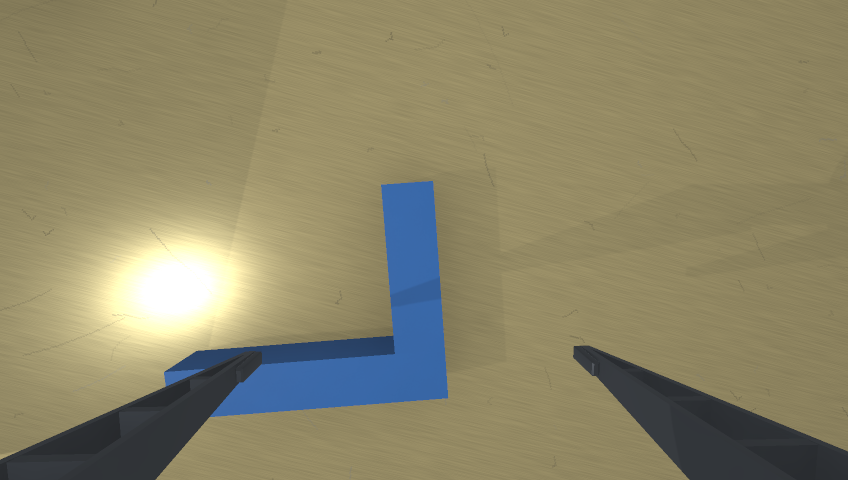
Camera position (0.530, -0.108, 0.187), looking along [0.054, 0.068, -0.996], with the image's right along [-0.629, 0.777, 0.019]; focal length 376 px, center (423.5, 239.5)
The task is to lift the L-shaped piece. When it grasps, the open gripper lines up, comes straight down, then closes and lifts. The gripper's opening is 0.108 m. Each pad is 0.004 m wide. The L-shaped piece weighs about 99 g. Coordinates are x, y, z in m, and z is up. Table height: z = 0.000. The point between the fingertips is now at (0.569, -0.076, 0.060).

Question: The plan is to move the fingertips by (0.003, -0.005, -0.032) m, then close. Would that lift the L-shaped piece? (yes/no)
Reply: no

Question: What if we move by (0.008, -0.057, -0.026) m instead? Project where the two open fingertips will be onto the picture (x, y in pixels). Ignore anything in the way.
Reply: (163, 262) and (430, 258)

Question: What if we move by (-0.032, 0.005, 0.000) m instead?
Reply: (330, 294) and (643, 289)

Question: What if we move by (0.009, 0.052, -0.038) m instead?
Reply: (375, 407) and (609, 402)
